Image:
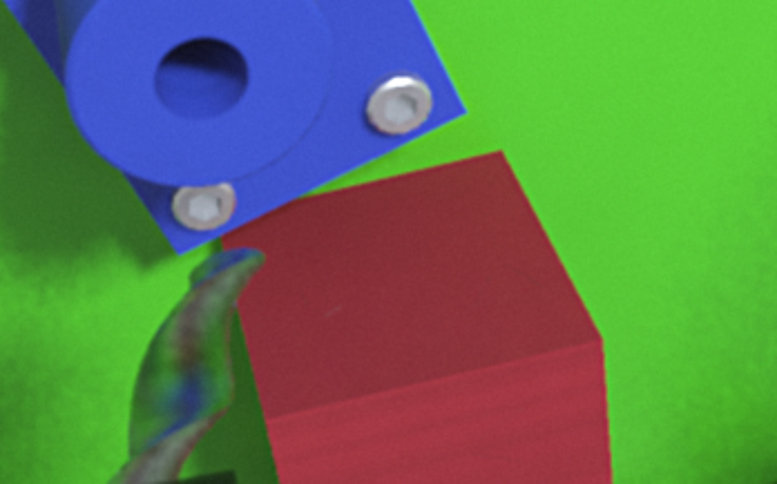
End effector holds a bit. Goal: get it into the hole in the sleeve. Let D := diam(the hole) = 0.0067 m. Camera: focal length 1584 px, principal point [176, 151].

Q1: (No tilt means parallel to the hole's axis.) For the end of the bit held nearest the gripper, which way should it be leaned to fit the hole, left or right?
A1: right

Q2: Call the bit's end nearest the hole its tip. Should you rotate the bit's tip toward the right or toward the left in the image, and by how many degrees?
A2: Toward the left, 21°

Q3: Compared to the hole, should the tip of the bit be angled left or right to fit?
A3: Left.

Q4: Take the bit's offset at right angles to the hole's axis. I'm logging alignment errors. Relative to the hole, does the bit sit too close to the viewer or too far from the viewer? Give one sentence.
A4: It sits too far from the viewer.

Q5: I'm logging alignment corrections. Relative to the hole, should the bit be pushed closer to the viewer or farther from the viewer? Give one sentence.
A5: It should be pushed closer to the viewer.

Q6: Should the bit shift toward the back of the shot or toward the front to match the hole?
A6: Toward the front
